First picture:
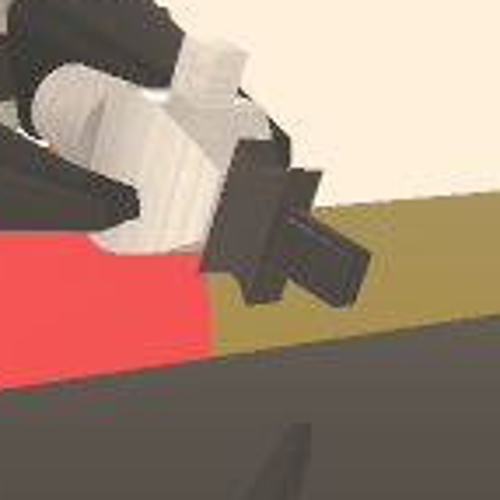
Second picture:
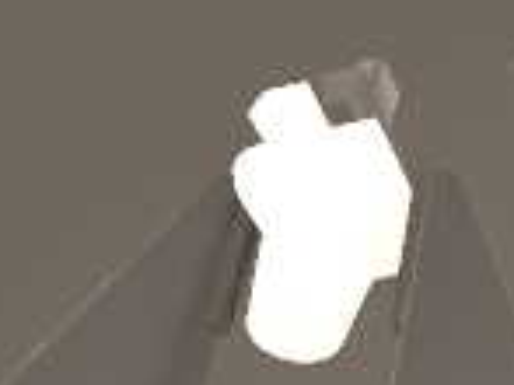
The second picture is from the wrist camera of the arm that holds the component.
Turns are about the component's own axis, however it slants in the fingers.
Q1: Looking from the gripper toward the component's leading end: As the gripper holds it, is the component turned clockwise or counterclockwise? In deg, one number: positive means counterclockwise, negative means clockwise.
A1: +16
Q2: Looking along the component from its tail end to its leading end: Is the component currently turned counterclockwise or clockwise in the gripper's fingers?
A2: Counterclockwise
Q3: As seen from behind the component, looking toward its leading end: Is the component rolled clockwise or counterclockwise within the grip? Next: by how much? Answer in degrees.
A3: Counterclockwise, 16°
